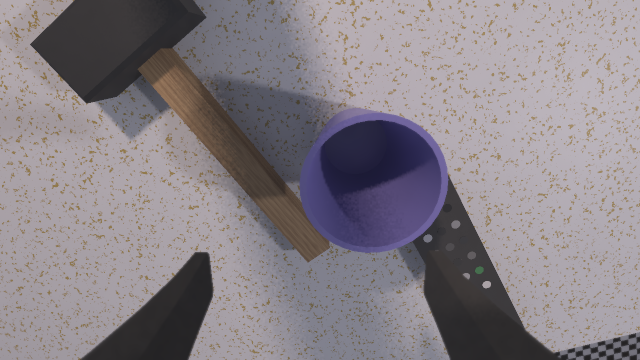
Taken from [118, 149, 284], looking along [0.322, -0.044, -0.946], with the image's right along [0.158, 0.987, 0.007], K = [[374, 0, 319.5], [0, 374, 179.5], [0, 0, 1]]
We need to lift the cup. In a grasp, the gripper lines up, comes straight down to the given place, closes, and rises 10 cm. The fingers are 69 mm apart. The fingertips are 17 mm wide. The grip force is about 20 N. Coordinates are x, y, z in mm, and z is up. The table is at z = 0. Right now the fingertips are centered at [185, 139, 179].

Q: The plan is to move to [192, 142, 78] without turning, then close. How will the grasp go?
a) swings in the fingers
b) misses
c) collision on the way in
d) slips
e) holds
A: e
